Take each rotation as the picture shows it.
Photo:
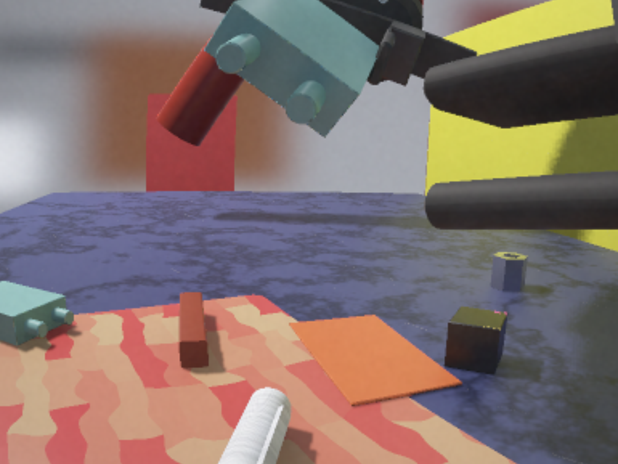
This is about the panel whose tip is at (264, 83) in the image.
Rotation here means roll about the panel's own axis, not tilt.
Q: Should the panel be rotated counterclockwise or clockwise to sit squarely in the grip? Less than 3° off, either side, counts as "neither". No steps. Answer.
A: counterclockwise
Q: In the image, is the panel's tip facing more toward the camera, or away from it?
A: toward
